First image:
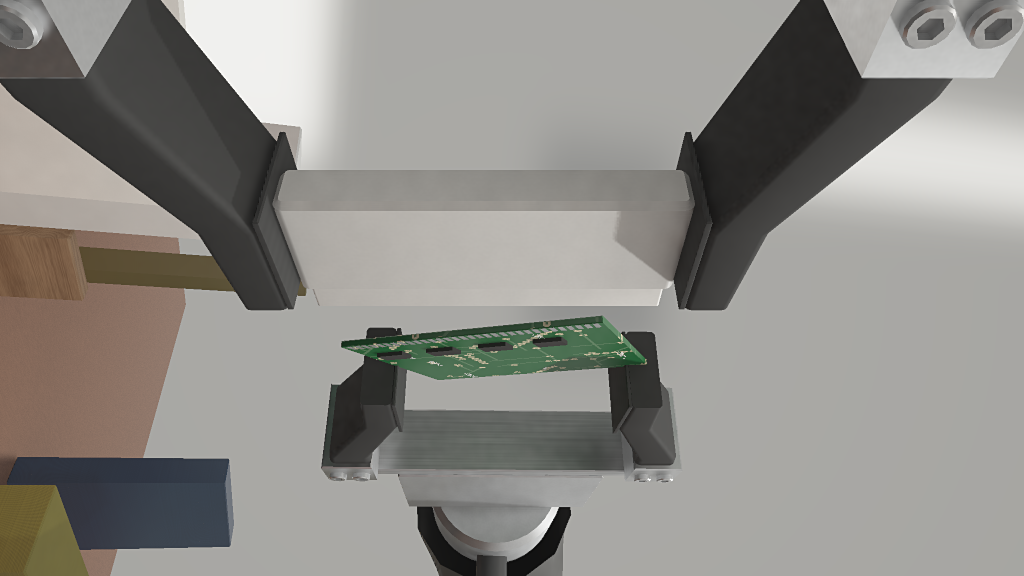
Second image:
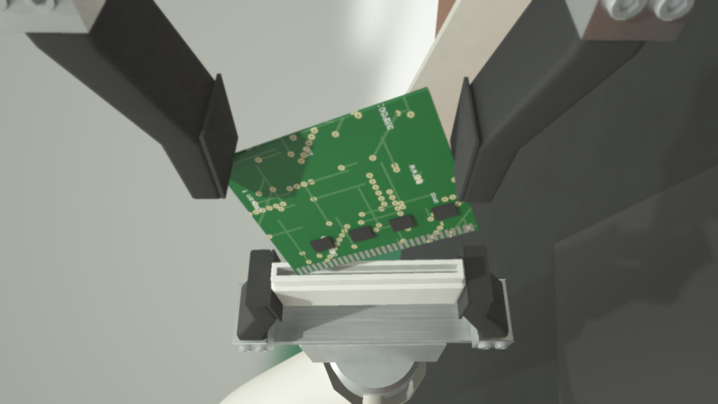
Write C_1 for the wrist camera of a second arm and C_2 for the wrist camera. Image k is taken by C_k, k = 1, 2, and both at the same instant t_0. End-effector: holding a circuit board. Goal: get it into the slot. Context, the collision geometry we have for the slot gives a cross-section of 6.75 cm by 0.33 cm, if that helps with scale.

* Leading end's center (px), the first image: (463, 332)
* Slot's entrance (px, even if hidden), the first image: (488, 293)
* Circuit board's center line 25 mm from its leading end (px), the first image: (501, 352)
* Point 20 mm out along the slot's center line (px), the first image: (490, 344)
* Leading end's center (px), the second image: (383, 252)
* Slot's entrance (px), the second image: (366, 269)
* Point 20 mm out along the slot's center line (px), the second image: (365, 250)
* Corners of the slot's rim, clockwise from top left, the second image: (276, 267), (458, 263), (459, 272), (276, 275)
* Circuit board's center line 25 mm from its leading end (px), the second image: (355, 202)
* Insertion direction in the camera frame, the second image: [0.05, 0.44, 0.90]
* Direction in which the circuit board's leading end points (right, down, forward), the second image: [0.38, 0.69, 0.62]
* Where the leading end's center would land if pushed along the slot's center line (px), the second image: (383, 267)
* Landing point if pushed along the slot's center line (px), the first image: (459, 290)

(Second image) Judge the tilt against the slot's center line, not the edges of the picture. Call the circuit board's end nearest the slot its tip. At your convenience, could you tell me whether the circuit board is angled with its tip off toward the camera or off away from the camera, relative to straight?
Toward

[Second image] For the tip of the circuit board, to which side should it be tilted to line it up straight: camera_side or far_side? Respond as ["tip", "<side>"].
["tip", "far_side"]

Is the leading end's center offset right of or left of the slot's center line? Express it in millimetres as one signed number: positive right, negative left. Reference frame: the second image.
+6.3

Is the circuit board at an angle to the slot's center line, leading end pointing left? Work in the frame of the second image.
No

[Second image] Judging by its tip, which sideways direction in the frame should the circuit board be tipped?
Left

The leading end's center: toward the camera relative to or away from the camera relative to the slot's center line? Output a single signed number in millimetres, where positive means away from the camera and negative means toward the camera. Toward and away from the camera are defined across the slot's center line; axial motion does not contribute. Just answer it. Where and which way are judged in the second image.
+0.5

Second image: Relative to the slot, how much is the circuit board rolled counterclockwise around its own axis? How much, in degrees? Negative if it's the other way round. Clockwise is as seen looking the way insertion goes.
+3

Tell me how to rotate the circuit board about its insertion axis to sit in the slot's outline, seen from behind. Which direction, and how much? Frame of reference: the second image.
Clockwise, 3 degrees

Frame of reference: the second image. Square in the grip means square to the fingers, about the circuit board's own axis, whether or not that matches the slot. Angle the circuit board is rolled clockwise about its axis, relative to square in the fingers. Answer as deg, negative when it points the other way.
+1
